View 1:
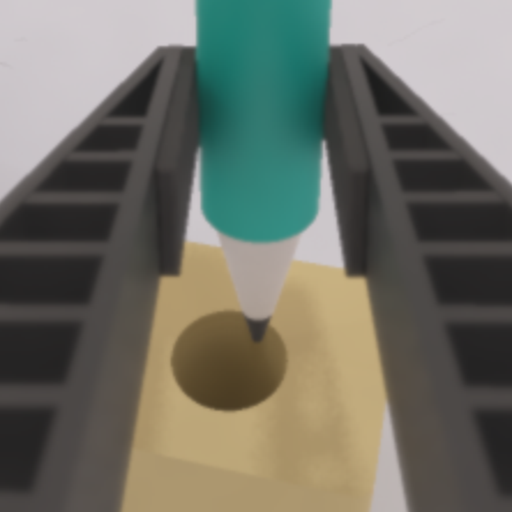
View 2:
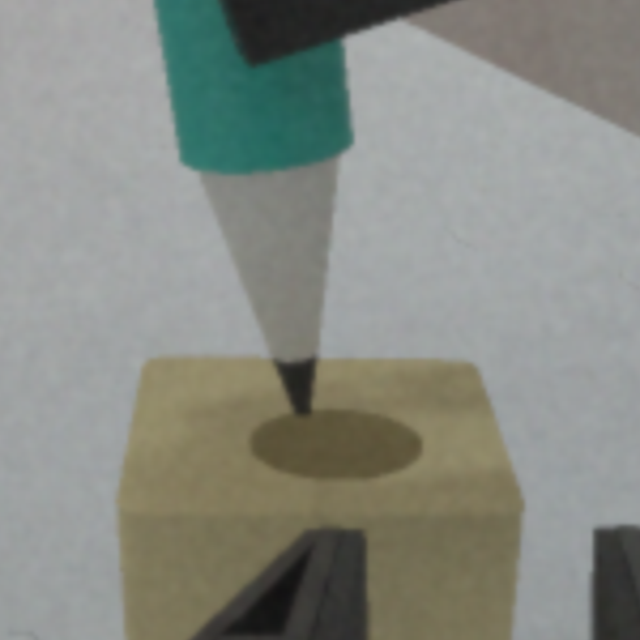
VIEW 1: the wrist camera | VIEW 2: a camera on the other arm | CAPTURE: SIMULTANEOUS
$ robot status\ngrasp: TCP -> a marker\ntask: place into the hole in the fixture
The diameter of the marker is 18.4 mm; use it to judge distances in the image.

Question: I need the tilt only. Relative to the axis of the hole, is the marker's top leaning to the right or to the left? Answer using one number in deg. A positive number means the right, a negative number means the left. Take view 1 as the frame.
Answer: 1

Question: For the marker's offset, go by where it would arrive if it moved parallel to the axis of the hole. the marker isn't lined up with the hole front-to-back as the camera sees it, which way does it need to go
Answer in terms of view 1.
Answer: forward, toward the camera

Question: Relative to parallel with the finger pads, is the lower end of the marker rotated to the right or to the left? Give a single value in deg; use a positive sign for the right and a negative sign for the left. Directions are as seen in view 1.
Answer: -1

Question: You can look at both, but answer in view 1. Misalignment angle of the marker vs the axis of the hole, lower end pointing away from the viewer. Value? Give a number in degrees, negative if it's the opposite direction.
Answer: -8

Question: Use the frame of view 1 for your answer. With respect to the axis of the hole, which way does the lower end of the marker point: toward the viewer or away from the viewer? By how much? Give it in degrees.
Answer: Toward, 8 degrees

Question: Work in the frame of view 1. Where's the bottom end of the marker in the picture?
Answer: (257, 338)

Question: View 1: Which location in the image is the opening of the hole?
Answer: (229, 358)

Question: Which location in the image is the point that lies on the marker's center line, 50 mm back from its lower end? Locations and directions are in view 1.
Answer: (261, 97)

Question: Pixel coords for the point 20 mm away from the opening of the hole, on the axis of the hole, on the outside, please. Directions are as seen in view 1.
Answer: (226, 286)

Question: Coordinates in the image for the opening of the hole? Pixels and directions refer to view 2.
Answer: (336, 443)

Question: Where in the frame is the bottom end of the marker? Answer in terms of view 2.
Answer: (302, 413)

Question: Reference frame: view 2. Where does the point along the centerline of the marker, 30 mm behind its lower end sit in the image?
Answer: (267, 152)

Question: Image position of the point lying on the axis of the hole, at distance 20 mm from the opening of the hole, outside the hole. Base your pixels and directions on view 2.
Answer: (339, 272)

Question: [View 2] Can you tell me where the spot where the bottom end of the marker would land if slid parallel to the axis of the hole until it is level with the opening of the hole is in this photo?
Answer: (302, 428)

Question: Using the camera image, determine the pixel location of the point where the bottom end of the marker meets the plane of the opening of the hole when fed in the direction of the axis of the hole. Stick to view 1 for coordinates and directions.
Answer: (257, 345)
